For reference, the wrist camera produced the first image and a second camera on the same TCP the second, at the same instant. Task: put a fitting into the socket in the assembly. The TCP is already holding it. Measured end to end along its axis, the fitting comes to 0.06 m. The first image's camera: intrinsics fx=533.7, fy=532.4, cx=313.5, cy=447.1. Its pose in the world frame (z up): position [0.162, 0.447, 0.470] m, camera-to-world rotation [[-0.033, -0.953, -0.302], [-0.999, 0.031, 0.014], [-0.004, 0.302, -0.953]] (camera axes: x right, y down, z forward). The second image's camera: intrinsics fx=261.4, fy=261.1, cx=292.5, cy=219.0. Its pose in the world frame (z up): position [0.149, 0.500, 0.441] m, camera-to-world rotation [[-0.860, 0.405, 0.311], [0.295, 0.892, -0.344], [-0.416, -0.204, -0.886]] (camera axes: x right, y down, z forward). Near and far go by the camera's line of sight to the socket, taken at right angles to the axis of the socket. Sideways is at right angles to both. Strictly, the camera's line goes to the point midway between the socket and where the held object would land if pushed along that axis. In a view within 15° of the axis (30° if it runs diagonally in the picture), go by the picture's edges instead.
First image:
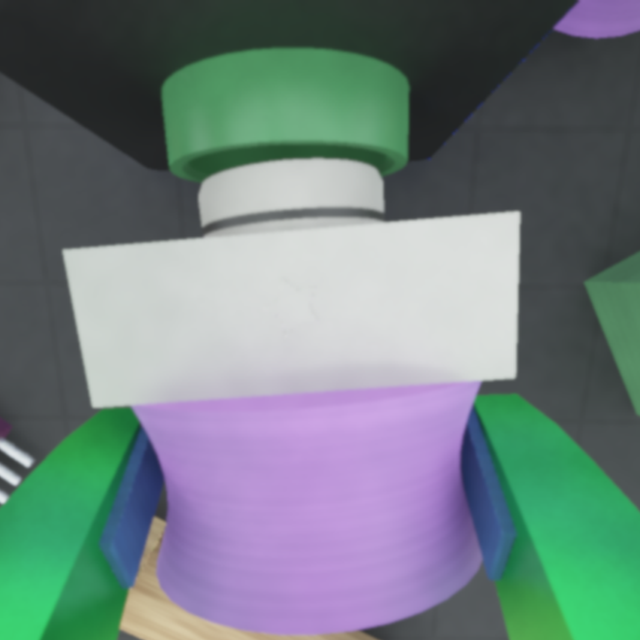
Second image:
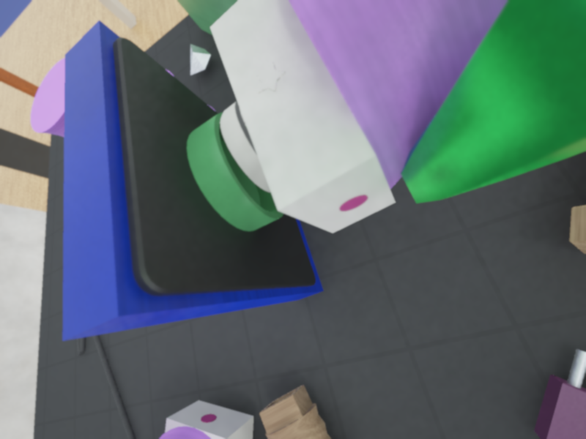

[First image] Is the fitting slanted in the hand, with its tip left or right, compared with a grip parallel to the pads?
Left
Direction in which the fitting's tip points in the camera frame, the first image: [-0.08, -0.96, -0.27]
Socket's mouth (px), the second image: (254, 166)
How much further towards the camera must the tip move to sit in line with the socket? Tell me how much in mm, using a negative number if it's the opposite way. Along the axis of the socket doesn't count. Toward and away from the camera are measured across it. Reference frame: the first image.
-5.7
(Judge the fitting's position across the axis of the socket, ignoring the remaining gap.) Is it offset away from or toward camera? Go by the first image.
Toward
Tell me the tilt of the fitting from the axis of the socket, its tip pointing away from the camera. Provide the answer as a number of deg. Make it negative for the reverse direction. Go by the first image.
2
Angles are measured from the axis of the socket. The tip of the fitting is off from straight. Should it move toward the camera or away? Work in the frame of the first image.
toward
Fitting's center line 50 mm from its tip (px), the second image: (411, 45)
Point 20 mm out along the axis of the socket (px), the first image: (294, 296)
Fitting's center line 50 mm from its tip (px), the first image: (314, 487)
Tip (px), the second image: (251, 154)
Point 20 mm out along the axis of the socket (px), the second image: (308, 135)
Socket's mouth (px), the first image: (289, 169)
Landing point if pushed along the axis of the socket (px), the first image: (289, 161)
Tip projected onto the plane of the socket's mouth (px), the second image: (244, 158)
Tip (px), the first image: (290, 182)
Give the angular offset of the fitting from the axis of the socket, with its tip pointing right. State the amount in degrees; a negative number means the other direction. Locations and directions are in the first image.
-2
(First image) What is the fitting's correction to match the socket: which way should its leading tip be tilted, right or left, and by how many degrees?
Right, 2 degrees
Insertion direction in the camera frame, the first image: [-0.03, -0.95, -0.30]
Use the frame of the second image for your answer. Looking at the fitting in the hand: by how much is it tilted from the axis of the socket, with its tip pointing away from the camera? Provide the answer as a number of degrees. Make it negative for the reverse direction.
0
